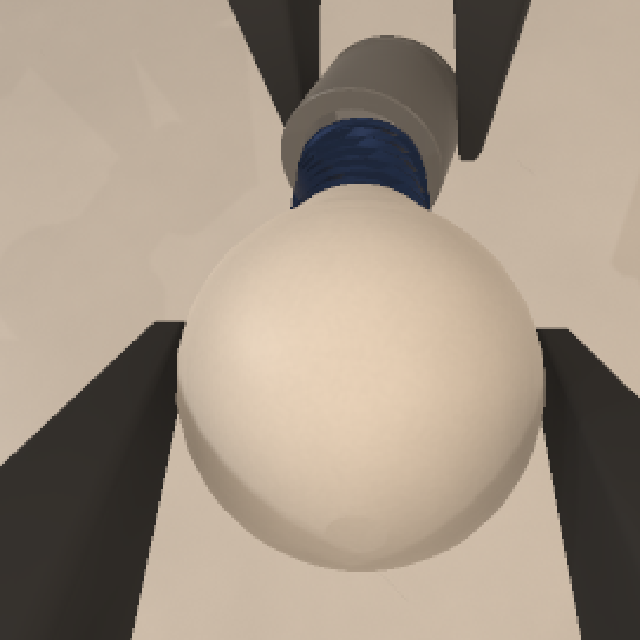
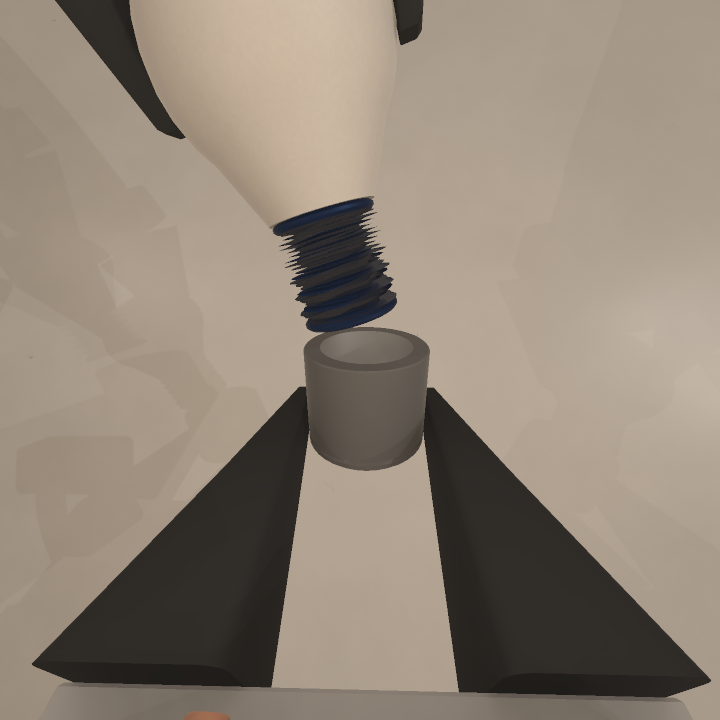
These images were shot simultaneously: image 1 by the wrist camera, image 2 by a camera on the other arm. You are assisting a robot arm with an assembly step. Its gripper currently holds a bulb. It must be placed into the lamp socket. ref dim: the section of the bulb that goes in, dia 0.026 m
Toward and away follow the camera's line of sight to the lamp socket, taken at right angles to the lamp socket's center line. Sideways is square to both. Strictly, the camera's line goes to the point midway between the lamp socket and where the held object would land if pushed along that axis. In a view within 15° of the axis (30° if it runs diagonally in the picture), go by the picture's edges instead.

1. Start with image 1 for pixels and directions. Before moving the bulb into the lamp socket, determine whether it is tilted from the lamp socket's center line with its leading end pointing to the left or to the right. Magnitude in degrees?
left, 14°
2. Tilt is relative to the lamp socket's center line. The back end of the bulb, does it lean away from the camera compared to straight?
No
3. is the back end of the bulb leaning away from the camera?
no
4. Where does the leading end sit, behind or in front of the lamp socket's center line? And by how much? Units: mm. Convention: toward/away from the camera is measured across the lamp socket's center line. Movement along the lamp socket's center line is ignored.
in front, 6 mm
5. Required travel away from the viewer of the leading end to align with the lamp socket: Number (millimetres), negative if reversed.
6
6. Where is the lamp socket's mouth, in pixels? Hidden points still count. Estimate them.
(358, 166)
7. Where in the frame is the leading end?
(360, 171)
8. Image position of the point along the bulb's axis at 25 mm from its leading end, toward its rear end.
(359, 244)
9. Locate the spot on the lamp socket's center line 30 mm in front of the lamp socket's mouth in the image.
(314, 245)
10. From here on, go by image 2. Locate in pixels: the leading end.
(352, 315)
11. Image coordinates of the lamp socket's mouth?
(366, 345)
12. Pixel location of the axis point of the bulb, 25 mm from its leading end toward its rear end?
(323, 217)
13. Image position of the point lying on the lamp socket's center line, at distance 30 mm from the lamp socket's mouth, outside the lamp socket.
(367, 235)
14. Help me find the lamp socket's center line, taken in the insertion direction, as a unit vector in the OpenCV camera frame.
[0.00, 0.93, 0.37]
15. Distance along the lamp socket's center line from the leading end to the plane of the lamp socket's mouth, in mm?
10 mm
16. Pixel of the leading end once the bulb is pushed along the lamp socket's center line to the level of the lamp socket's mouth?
(352, 350)
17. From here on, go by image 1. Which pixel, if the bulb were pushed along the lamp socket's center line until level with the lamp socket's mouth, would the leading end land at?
(374, 147)
